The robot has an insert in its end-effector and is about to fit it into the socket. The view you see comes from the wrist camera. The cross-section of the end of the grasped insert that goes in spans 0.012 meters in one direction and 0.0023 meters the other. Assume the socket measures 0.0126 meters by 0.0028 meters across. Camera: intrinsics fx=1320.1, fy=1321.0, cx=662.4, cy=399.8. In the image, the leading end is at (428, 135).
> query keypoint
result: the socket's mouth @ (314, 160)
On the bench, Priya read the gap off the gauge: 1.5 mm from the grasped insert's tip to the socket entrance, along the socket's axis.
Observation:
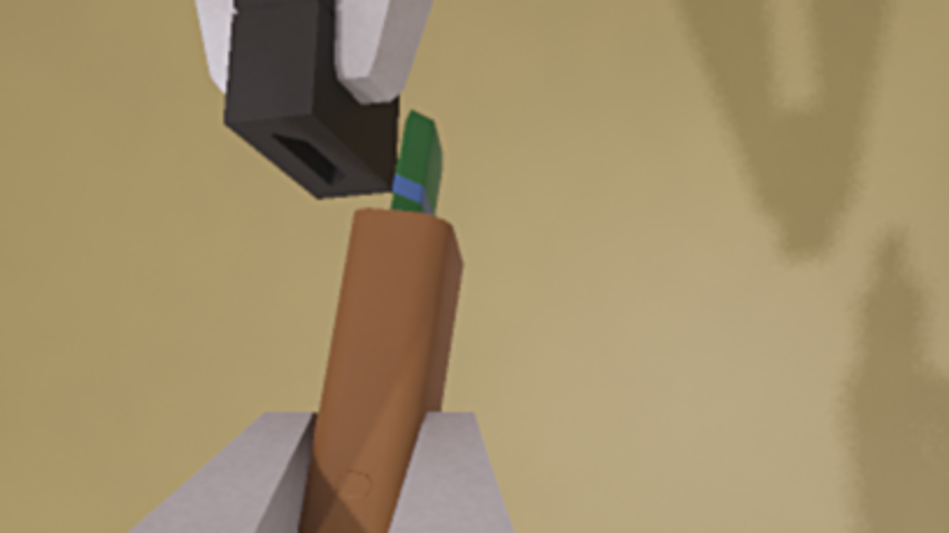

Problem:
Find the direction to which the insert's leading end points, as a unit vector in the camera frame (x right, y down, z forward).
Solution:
[0.11, -0.96, 0.24]
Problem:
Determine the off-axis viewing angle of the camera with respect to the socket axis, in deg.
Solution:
67 deg
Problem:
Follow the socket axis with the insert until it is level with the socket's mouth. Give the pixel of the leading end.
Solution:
(429, 121)
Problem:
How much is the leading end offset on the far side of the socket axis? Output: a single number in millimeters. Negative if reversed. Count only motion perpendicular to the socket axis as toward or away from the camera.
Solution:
-11.2
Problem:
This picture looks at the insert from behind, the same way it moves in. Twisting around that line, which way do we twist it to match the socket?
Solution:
Counterclockwise.
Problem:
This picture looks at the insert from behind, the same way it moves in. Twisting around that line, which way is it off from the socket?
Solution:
Clockwise.
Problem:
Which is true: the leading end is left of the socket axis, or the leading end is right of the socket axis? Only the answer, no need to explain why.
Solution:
right
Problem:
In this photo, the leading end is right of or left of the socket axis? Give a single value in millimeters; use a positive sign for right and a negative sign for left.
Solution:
10.3
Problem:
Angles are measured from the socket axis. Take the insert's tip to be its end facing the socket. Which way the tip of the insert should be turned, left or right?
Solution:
It should be turned to the left.
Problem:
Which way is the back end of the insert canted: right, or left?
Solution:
It's canted left.
